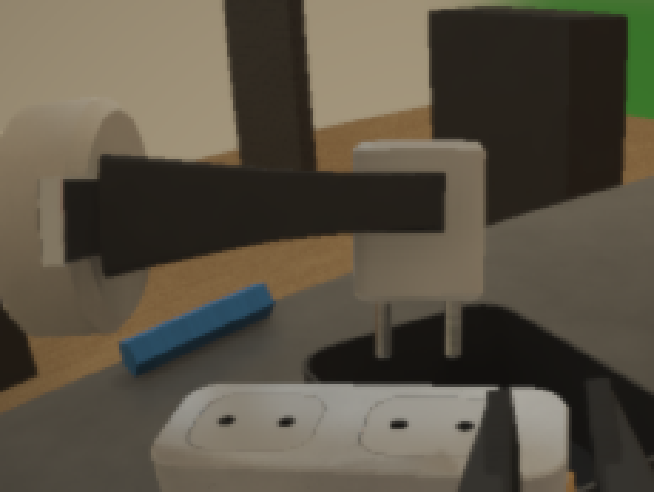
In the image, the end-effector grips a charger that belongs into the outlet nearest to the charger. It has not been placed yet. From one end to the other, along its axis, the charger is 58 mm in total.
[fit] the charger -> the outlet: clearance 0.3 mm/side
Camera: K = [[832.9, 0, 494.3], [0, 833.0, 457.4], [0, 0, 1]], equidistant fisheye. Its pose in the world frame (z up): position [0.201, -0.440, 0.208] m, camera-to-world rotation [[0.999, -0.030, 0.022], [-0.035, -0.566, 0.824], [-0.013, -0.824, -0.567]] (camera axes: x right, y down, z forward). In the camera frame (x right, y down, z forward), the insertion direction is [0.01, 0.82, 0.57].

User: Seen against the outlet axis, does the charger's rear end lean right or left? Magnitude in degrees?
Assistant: Right, 3°

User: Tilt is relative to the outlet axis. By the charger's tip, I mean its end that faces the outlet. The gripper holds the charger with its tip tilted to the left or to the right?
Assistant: The tip is tilted to the left.

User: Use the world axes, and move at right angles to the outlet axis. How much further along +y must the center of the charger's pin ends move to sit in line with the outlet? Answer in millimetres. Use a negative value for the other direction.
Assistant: -2.5

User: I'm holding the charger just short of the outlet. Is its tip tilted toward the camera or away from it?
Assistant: Toward the camera.

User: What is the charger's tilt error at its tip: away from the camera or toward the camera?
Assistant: The tip is off by 16° toward the camera.

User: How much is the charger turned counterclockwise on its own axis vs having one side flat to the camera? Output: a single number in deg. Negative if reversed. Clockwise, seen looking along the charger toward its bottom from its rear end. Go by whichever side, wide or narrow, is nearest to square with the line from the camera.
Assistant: 1

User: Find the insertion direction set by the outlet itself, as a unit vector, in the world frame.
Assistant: [0.00, 0.00, -1.00]

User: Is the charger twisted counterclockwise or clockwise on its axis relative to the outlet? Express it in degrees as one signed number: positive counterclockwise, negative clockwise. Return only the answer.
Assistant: 10

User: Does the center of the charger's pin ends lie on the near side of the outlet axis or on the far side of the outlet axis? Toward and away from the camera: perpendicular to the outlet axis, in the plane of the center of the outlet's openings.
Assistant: Far side

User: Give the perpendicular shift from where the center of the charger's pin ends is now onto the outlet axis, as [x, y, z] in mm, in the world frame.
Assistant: [2.6, -2.5, 0.0]

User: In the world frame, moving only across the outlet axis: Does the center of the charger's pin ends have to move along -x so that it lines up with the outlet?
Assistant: No

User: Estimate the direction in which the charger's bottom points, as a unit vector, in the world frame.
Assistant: [-0.04, -0.28, -0.96]

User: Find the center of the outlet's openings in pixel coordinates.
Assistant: (431, 425)

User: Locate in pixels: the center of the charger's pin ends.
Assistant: (418, 356)

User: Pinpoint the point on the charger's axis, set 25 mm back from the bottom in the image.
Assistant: (418, 265)

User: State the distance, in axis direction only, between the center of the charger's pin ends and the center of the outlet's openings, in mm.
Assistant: 20.7 mm
